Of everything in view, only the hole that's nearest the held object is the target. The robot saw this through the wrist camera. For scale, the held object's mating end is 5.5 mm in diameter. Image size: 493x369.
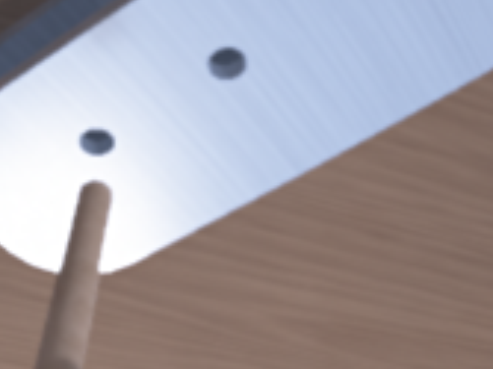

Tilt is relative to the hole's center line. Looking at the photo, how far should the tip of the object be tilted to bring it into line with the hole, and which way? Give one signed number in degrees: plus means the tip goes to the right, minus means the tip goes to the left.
-6°
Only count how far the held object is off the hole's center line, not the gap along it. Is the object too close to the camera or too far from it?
Too close
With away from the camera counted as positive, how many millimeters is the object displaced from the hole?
-9 mm
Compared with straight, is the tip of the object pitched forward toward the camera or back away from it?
The tip is pitched back away from the camera.
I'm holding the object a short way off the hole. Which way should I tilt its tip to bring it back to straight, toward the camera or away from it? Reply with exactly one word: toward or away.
toward
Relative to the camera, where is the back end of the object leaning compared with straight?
Toward the camera
